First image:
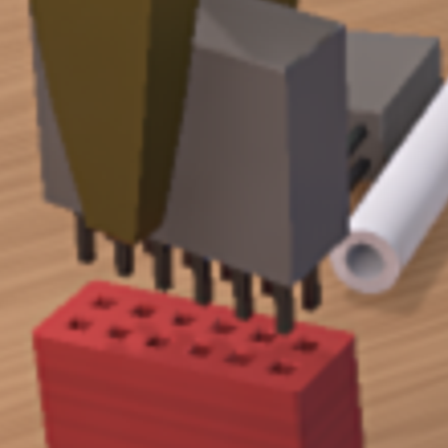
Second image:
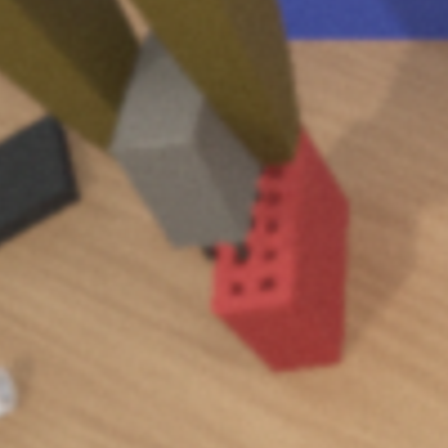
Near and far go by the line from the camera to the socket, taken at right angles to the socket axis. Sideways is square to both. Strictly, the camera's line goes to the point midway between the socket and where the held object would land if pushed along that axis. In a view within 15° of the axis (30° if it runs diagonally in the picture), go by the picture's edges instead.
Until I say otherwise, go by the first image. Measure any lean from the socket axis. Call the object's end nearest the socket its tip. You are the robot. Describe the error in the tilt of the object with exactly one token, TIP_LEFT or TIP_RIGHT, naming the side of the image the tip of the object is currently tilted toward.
TIP_LEFT
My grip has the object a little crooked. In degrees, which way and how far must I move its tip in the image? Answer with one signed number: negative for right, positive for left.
-2.8°
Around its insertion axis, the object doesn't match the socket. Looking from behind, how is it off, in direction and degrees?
Clockwise by 4.0°
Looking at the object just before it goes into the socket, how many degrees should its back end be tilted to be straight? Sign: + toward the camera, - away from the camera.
-6.2°
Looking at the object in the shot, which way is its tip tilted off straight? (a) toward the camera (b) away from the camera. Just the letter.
b
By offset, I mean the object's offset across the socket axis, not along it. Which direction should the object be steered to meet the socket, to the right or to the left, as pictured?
It should be steered to the left.
